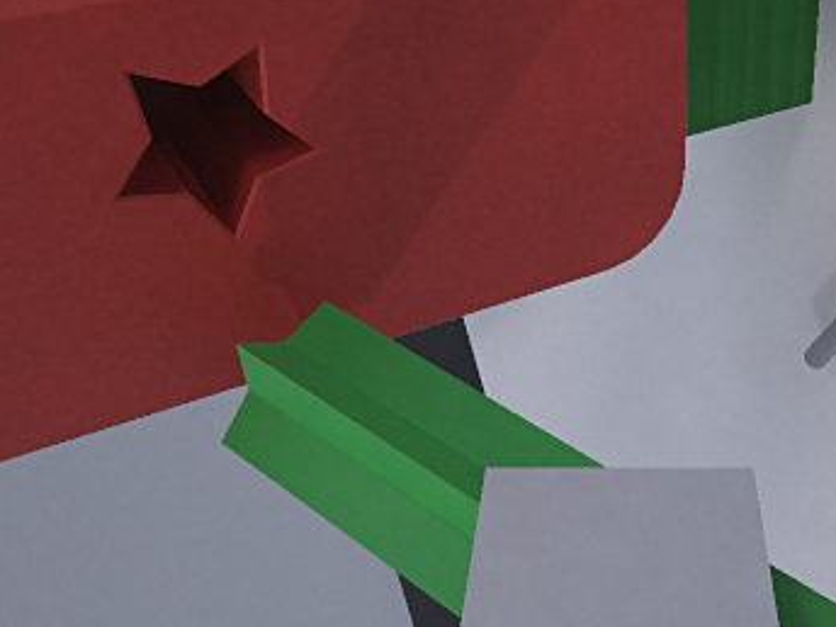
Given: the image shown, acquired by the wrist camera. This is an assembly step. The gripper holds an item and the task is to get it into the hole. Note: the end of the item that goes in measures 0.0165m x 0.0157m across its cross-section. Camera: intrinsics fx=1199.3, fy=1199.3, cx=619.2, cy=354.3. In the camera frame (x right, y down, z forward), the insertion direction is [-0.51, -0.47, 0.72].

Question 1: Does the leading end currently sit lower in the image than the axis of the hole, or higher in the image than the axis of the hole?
lower
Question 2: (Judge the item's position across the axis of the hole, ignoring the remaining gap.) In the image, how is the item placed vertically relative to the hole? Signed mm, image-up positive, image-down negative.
-22.7 mm
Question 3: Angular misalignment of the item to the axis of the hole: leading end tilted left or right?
left
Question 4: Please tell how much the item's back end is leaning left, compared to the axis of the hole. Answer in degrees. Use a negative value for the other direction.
-19.5
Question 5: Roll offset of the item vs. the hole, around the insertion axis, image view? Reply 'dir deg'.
cw 3.0
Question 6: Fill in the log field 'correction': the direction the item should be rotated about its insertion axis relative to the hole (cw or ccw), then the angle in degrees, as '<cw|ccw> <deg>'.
ccw 3.0
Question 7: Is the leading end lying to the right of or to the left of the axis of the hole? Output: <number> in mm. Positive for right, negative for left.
1.1
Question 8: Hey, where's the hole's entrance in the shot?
(214, 143)
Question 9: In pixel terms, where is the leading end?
(284, 378)
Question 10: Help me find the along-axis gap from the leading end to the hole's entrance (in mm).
5.8
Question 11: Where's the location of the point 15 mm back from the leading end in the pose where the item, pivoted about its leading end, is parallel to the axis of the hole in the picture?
(337, 461)
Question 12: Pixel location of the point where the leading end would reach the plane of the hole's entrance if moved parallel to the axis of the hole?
(267, 350)
